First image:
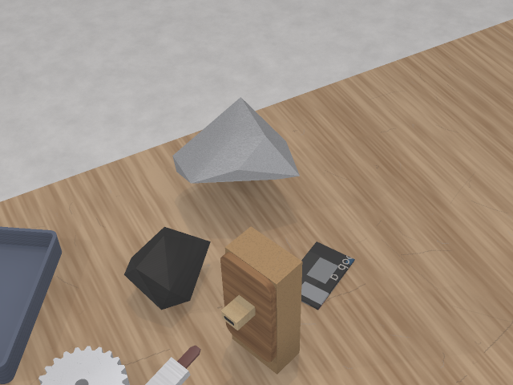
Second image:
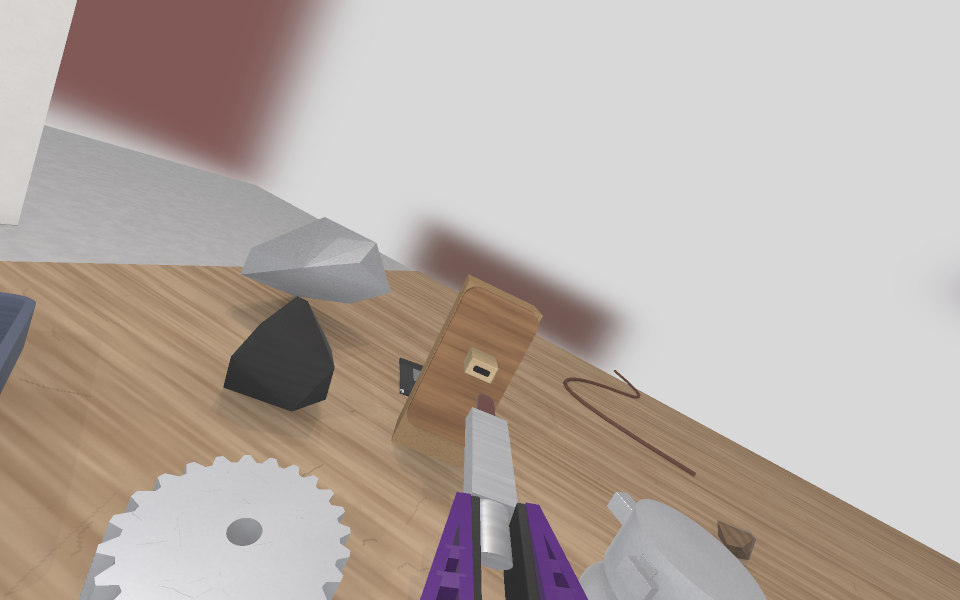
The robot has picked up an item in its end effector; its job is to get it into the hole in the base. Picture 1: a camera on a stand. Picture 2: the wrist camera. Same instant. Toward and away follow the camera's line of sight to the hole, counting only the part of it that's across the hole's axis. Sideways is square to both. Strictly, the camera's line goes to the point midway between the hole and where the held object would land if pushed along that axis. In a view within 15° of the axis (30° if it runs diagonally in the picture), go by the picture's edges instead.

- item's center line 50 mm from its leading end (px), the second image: (491, 521)
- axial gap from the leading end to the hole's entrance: 23.0 mm
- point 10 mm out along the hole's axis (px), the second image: (483, 381)
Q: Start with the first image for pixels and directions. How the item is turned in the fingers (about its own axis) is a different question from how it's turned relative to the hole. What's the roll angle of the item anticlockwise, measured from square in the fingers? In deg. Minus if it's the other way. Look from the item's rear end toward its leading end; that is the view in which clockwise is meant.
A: -14
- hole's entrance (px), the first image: (229, 320)
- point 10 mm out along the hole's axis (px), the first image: (215, 332)
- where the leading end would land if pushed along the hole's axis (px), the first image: (228, 320)
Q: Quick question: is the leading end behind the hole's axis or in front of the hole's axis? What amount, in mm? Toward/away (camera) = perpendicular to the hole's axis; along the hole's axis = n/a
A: 0.0 mm
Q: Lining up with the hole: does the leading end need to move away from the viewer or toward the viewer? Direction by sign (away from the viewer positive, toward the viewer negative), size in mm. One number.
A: 0.0
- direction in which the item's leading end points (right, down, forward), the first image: [0.65, -0.64, 0.41]
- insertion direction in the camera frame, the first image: [0.68, -0.53, 0.51]
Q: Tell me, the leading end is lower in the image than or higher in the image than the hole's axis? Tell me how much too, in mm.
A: higher, 0.2 mm
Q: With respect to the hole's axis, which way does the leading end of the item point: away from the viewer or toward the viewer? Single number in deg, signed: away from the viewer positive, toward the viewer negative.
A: -7
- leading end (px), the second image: (485, 396)
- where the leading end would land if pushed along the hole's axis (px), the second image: (481, 370)
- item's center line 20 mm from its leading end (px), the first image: (171, 375)
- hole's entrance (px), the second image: (481, 371)
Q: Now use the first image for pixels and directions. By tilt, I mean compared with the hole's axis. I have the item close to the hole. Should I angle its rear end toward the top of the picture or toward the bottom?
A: Top
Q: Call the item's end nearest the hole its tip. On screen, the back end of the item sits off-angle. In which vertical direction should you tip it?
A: Up
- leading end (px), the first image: (198, 347)
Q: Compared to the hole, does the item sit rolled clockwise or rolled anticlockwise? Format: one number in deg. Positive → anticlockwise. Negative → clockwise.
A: 0
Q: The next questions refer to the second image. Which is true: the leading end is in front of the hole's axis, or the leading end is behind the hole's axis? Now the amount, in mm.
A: in front, 0.1 mm
